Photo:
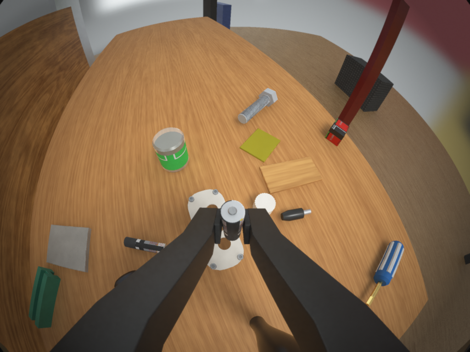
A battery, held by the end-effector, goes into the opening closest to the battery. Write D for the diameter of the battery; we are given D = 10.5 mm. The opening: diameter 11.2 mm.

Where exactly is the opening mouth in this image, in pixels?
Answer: (224, 243)
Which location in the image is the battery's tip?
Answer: (232, 233)
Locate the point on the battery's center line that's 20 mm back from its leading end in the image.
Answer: (232, 225)
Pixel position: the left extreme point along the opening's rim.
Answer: (217, 243)
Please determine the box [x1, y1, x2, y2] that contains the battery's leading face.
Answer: [224, 225, 240, 240]
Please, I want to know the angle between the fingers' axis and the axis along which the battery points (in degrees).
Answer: 42°
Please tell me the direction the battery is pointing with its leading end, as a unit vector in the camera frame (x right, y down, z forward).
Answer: [-0.02, 0.50, 0.87]
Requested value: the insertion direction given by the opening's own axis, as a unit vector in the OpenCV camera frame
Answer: [-0.06, 0.52, 0.85]
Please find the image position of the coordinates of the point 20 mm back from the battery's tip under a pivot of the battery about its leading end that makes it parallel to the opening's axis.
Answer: (234, 224)
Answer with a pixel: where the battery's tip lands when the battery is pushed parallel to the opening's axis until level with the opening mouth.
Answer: (229, 243)
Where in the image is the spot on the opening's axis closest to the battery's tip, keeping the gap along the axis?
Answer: (224, 232)
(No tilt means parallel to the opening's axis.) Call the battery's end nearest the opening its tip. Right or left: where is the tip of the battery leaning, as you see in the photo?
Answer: right
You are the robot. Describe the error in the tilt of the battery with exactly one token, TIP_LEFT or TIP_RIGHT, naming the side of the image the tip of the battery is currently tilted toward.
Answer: TIP_RIGHT
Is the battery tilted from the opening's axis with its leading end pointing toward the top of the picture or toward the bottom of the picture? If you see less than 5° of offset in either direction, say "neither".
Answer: neither
